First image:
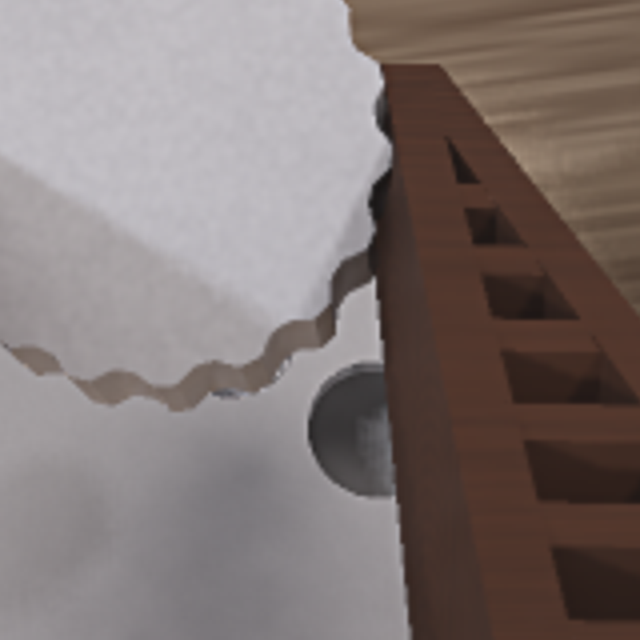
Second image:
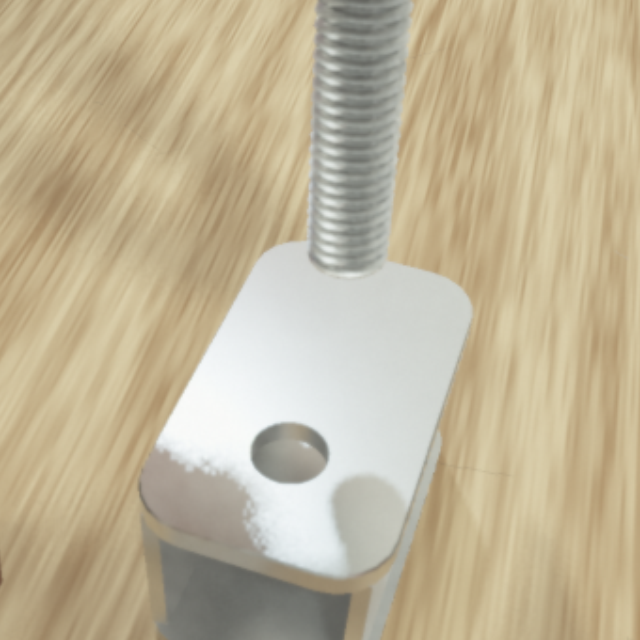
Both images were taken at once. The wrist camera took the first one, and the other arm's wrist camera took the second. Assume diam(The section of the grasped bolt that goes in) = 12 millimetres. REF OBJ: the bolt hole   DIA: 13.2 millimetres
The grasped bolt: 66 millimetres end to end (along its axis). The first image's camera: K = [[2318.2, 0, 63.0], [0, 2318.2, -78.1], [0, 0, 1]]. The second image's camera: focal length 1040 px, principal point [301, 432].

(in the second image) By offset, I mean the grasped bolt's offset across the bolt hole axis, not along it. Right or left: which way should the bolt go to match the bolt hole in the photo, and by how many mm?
Left, 6 mm
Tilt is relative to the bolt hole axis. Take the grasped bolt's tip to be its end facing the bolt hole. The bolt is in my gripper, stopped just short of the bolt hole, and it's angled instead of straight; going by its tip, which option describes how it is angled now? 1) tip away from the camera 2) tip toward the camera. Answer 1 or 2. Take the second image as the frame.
2
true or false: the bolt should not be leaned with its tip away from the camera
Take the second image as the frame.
false
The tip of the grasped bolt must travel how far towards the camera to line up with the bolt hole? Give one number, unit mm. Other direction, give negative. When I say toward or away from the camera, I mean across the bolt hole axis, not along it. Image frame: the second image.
12
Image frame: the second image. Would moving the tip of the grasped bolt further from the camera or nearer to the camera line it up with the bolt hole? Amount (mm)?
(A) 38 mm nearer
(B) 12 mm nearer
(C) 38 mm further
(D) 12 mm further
B
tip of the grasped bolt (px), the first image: [231, 330]
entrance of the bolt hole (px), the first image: [375, 429]
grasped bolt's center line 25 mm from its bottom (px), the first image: [205, 273]
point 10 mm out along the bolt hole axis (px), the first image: [379, 409]
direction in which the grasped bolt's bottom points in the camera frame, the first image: [0.15, 0.33, 0.93]
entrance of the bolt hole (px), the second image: [289, 452]
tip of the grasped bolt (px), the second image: [347, 256]
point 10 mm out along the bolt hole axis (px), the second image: [292, 412]
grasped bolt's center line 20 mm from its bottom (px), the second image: [355, 133]
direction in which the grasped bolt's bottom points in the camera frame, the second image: [-0.02, 0.69, 0.72]
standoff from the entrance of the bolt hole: 32 mm
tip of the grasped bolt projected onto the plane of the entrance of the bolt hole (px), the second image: [330, 400]
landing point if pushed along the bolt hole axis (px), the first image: [239, 403]
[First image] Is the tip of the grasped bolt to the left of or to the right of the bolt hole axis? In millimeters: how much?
13 mm left
